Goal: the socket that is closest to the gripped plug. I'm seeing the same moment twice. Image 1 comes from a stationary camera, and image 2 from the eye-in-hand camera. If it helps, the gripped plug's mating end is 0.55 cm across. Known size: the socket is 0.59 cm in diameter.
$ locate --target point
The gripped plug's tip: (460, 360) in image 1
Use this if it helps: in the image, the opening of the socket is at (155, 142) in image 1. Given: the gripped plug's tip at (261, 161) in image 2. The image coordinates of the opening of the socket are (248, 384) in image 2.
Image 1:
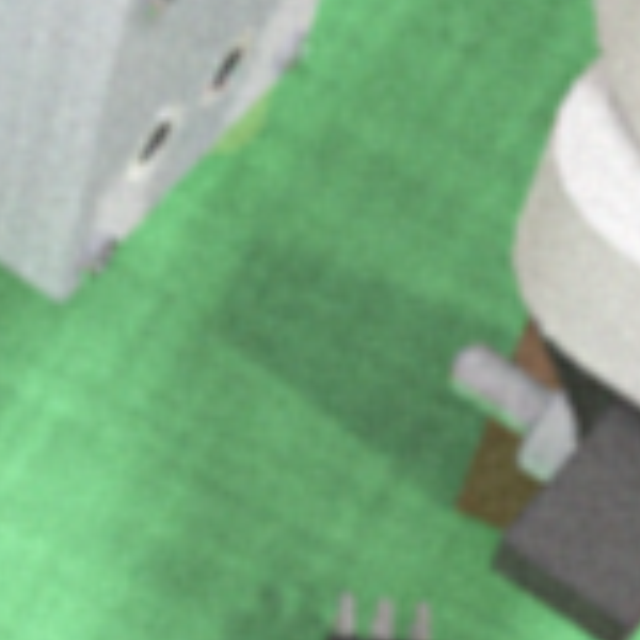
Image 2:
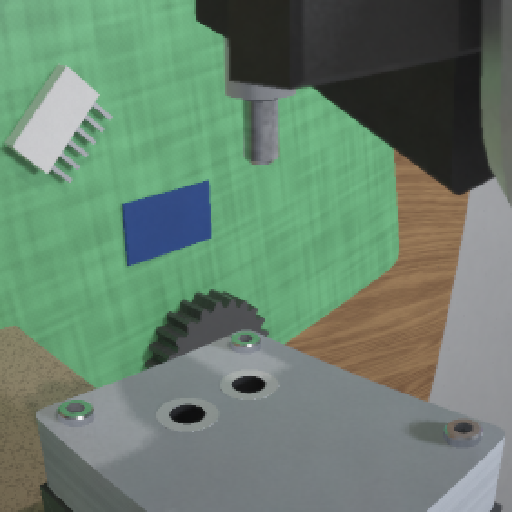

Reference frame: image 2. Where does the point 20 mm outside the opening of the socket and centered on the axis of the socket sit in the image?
(246, 283)

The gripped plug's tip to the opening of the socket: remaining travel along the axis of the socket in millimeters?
40.9 mm

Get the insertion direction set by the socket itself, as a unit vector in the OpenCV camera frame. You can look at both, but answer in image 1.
[-0.78, -0.53, 0.33]

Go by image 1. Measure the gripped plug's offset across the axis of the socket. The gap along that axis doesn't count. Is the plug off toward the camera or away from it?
toward

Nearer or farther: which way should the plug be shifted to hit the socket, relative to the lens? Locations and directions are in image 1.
Farther

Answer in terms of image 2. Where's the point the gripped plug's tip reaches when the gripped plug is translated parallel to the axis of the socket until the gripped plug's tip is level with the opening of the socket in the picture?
(263, 382)

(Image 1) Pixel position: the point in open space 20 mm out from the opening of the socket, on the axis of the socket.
(306, 244)

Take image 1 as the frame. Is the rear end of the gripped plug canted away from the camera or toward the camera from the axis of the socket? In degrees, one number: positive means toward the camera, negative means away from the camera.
0.0

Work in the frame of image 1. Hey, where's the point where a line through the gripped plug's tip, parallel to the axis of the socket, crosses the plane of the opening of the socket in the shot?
(145, 146)

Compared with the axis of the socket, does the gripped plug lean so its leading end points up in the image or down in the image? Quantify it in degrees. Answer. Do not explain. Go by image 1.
0.0°

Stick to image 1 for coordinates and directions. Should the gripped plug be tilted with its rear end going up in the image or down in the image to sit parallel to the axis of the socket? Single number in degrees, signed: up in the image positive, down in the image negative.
0.0

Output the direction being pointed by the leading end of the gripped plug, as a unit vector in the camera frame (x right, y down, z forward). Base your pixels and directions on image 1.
[-0.78, -0.53, 0.33]

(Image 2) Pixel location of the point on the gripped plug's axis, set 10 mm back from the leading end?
(260, 99)

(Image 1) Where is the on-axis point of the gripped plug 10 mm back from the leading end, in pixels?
(540, 414)
